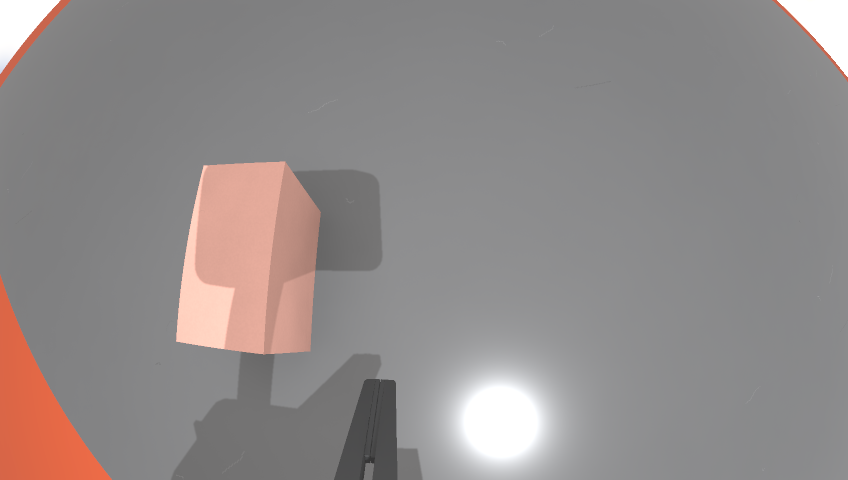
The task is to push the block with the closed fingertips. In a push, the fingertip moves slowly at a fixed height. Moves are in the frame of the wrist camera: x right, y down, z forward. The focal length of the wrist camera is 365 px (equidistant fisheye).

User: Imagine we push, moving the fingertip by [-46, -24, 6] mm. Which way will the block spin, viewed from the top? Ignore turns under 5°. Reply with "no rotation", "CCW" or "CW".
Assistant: CW

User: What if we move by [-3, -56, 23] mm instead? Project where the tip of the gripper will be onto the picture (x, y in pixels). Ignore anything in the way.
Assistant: [377, 234]

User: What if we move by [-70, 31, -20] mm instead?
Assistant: [207, 452]
